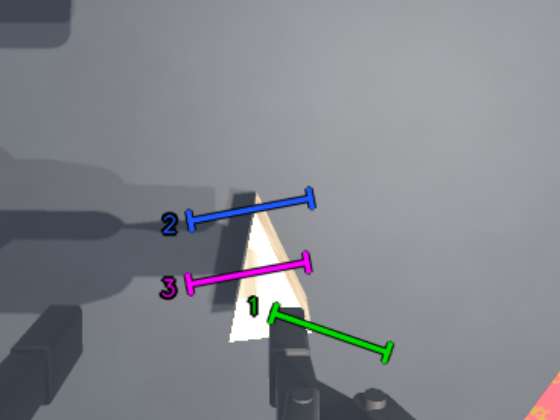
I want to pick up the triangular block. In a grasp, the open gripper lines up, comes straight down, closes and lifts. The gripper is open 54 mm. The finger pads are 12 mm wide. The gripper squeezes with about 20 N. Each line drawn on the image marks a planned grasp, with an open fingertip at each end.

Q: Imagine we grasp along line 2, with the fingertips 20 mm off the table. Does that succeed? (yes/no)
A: yes
